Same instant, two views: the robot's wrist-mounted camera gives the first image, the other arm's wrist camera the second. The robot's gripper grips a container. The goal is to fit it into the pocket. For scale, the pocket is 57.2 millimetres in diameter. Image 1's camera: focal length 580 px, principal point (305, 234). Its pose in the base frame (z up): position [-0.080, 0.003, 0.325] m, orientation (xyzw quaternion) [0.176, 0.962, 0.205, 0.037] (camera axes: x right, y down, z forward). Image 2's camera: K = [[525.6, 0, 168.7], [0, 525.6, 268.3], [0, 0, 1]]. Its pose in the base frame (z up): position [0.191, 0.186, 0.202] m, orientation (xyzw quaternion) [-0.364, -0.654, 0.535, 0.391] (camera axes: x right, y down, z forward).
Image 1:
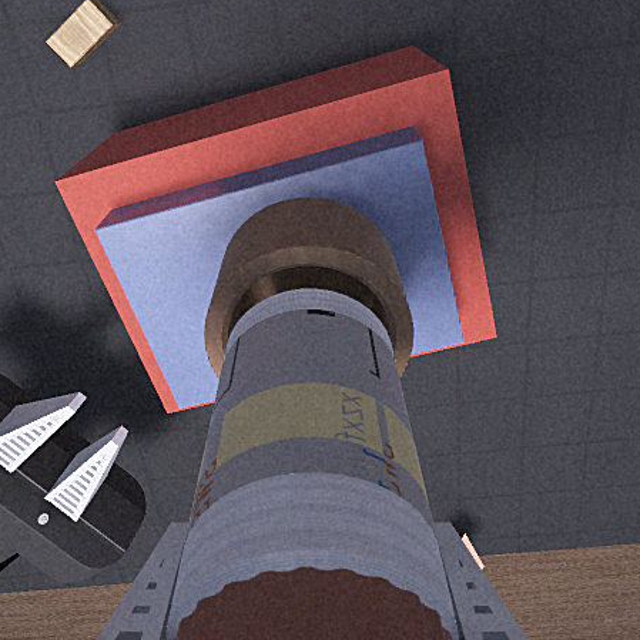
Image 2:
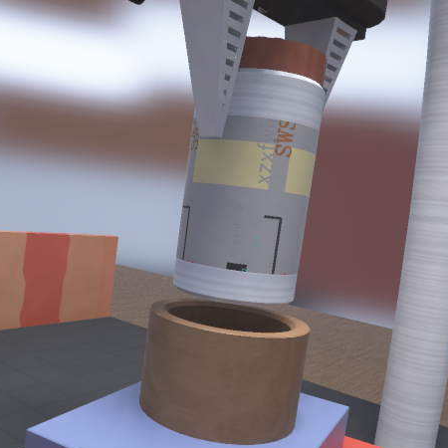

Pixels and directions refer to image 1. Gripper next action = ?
It's lined up and straight, so guide it straight in.
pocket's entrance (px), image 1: (309, 341)
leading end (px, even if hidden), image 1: (309, 358)
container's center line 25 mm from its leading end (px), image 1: (309, 409)
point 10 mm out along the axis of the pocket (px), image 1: (309, 358)
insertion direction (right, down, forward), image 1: [0.00, -0.41, 0.91]
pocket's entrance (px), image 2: (229, 315)
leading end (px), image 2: (232, 294)
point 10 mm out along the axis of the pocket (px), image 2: (232, 294)
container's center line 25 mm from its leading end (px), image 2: (239, 240)
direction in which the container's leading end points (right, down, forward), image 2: [-0.12, 0.99, 0.12]
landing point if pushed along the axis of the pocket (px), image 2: (229, 315)
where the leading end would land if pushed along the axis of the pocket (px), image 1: (309, 341)

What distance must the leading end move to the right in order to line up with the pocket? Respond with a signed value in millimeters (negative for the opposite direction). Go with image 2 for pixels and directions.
0.0
